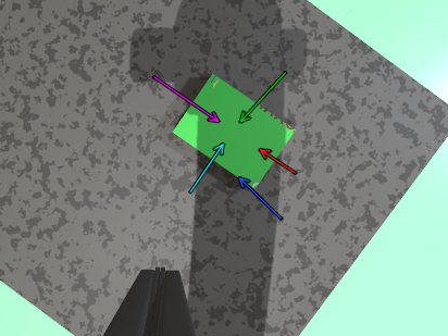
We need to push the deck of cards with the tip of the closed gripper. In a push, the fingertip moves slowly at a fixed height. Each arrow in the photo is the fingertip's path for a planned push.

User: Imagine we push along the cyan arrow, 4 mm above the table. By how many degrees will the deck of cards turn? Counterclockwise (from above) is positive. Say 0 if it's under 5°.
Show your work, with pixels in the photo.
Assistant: The push goes from (190, 192) to (223, 144).
In the photo, it goes mostly up.
The center of mass is at (232, 131).
The push's line passes through the center of mass.
Pushing up, through the center of mass, slides it with almost no turn.
Answer: 0
